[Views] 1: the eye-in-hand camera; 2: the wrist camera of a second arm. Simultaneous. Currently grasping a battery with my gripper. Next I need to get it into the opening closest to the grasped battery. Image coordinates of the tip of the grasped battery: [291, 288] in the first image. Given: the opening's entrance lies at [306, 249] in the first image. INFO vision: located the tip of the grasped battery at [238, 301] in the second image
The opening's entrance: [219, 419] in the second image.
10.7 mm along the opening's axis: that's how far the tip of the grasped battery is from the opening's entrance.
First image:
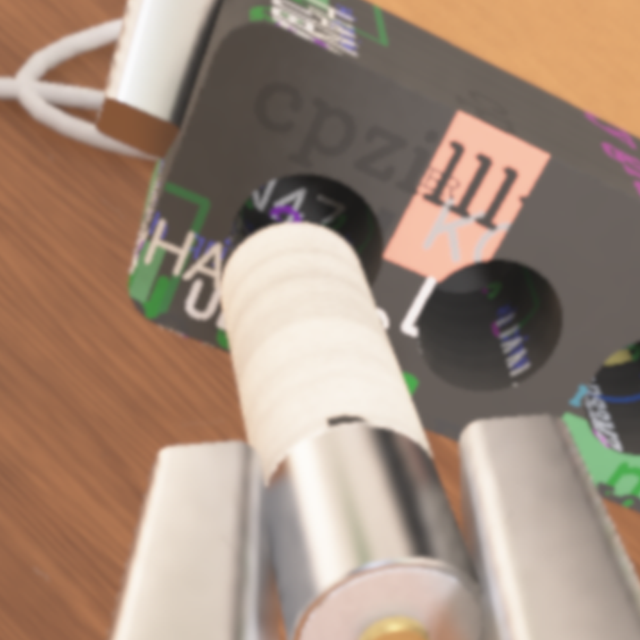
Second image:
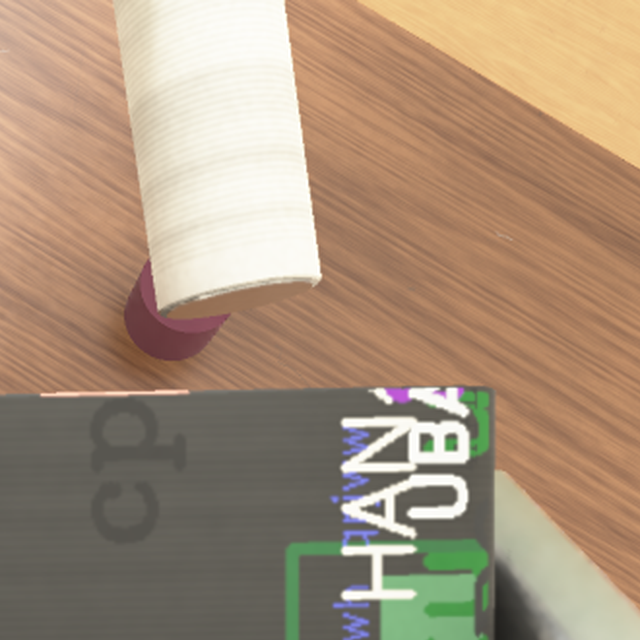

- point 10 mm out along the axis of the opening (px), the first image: [307, 292]
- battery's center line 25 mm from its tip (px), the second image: [199, 21]
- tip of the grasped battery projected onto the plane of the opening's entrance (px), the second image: [238, 418]
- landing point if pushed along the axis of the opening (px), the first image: [291, 243]
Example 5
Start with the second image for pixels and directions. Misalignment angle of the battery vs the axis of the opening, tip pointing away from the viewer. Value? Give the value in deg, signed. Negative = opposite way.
3
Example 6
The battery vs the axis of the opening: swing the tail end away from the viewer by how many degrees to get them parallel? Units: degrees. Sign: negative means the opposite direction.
3
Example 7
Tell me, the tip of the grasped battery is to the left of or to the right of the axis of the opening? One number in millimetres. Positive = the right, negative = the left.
2
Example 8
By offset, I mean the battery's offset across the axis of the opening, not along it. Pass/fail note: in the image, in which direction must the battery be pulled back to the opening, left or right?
Left
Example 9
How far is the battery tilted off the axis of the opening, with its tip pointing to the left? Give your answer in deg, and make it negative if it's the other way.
-7
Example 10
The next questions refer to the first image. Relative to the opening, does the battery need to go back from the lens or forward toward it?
Back from the lens, 1 mm.
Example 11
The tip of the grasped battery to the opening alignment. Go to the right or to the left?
right
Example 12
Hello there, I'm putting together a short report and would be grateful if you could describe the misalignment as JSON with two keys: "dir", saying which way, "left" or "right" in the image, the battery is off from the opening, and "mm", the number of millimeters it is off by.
{"dir": "left", "mm": 2}
